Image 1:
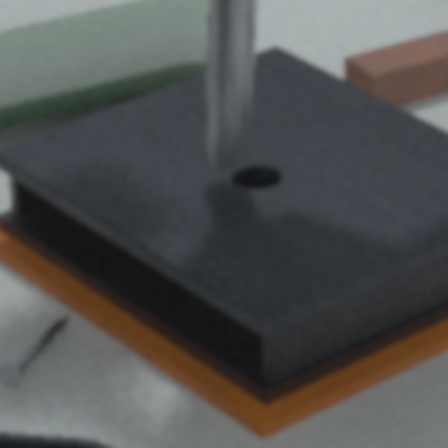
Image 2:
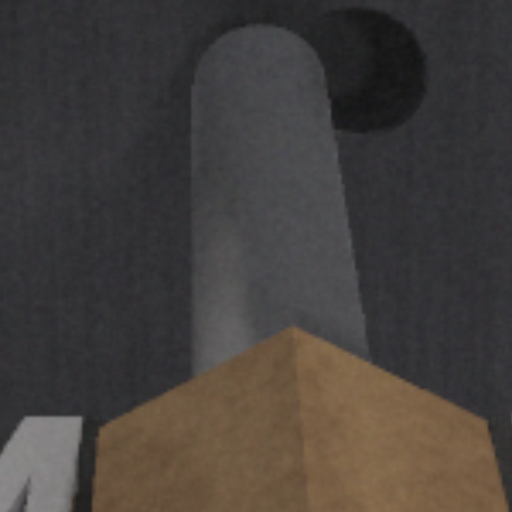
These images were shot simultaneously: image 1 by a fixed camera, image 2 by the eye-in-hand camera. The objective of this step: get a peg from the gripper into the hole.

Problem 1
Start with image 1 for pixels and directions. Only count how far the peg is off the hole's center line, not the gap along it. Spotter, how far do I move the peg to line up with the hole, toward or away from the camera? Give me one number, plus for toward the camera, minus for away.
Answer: -4.0 mm

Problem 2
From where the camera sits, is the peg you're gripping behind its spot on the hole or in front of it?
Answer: In front

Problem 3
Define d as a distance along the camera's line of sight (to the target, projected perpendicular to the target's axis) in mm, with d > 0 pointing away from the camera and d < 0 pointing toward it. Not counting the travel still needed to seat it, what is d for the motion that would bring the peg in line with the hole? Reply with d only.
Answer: 4.0

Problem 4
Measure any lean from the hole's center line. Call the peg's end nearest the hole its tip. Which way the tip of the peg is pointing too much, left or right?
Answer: It points too much to the left.

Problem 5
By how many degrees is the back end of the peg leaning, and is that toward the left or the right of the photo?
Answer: 4°, toward the right.

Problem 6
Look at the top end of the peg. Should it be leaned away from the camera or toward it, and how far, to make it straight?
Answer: Toward the camera, 3 degrees

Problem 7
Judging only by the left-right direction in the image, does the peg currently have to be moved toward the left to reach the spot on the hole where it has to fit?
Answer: No
